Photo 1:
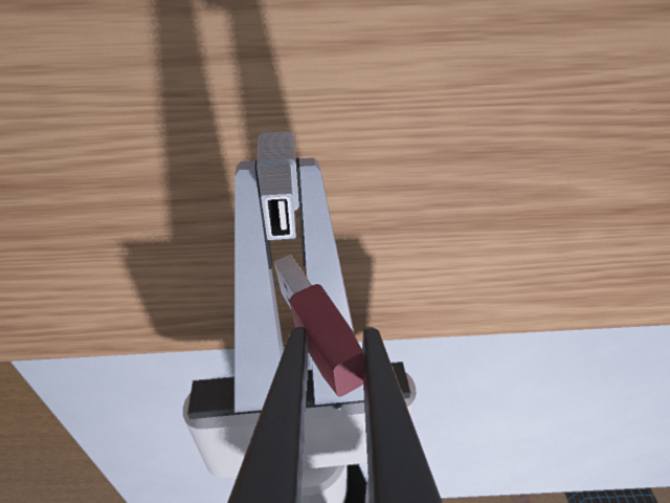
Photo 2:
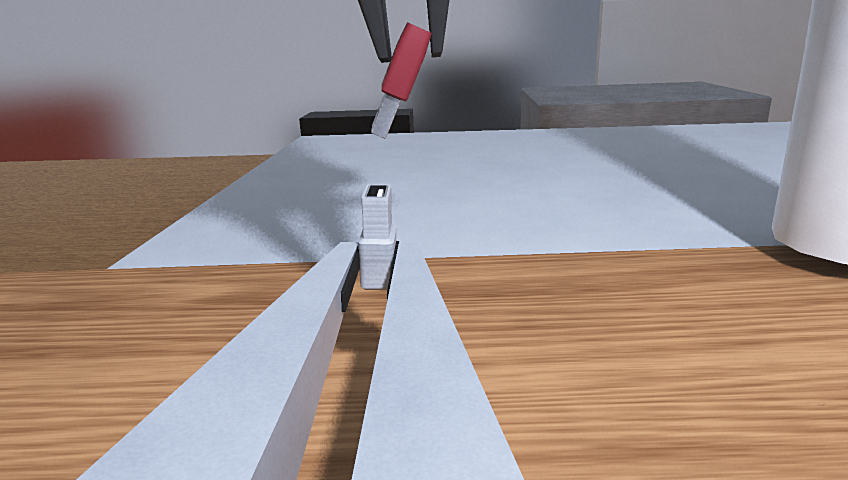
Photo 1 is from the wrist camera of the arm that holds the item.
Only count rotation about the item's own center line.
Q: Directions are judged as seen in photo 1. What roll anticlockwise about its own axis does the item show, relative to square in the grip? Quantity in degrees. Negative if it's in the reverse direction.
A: 5

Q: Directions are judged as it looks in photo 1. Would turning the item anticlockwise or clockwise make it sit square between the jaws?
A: clockwise
